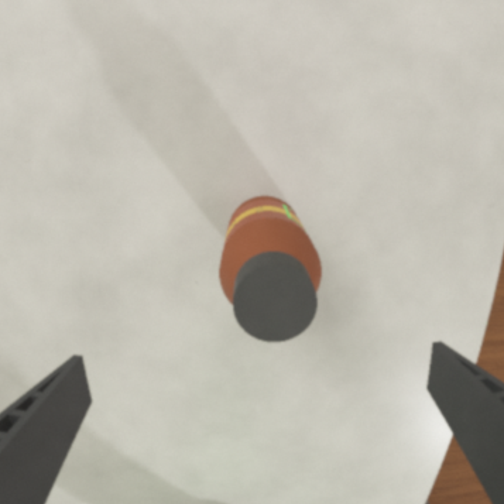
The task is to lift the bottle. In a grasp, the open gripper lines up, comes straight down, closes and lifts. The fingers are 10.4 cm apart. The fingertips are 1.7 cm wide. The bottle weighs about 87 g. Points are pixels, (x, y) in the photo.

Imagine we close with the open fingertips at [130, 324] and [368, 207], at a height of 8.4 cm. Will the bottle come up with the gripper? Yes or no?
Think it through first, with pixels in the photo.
Way in: clear.
The fingers overlap it by 2.4 cm from their tips.
Width at the pads: 3.3 cm
Once gripped, the pads press on it about 15° from head-on.
Weight: about 87 g
Center of mass: [267, 254], 0.8 cm horizontally from the middle of where it's gripped
The pads can hold that.
Answer: Yes
